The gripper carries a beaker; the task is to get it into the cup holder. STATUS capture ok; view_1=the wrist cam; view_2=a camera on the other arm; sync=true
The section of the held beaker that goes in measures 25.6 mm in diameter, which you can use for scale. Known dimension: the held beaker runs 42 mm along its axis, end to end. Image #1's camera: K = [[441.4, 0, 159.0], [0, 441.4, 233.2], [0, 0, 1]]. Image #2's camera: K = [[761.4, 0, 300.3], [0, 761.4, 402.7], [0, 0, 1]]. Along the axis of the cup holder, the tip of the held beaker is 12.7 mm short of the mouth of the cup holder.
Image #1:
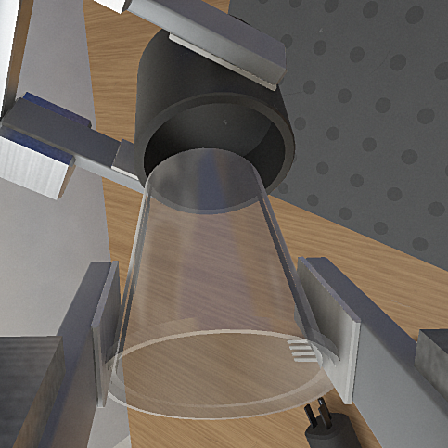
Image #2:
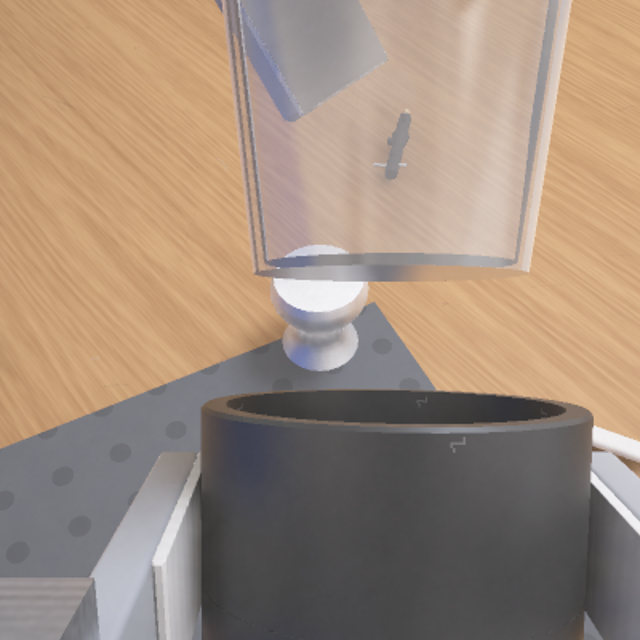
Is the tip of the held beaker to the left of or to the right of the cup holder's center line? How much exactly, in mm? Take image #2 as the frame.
1 mm left
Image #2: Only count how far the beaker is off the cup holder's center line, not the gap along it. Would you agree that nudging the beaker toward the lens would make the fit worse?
Yes
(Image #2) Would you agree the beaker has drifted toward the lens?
Yes
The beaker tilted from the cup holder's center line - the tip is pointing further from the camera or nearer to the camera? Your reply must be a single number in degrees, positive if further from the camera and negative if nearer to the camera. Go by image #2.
+1
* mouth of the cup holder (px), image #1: (213, 163)
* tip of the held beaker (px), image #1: (202, 193)
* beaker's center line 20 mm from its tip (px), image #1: (208, 269)
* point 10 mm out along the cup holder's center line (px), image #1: (217, 193)
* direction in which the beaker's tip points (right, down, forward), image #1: [0.00, -0.78, 0.63]
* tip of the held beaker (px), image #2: (388, 274)
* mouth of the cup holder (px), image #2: (391, 403)
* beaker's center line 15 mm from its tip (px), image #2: (391, 110)
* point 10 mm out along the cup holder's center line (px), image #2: (393, 304)
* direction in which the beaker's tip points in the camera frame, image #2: [-0.01, 0.99, 0.11]
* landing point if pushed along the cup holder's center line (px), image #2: (385, 407)
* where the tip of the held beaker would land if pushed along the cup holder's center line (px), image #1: (198, 154)
